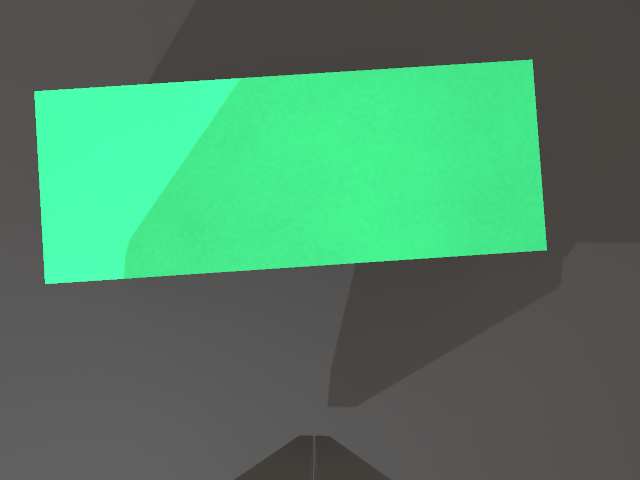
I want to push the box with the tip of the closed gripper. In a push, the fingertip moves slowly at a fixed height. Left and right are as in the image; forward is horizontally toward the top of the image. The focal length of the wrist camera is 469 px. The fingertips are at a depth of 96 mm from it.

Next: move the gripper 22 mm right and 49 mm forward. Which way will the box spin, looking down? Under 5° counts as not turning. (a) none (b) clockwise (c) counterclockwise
c
